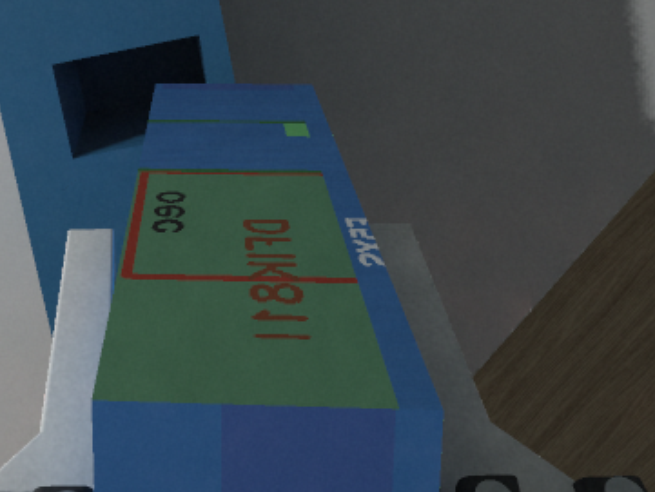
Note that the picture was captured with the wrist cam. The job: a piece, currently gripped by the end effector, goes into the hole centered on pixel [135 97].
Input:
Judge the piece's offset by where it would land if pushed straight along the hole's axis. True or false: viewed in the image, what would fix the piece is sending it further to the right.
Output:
False
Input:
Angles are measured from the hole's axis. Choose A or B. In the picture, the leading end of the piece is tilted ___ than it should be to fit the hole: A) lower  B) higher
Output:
B
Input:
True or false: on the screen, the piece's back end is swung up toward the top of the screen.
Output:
False
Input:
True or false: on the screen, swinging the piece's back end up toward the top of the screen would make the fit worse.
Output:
False
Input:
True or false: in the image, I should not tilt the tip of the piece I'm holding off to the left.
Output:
False
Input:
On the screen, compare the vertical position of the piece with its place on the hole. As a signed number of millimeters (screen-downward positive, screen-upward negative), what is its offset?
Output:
+6.0 mm
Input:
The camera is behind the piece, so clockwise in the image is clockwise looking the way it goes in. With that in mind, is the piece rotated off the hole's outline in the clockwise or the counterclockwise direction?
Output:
It's rotated off in the clockwise direction.
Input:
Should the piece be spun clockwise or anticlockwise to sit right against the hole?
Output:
anticlockwise
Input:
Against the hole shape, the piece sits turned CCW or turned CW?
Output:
CW
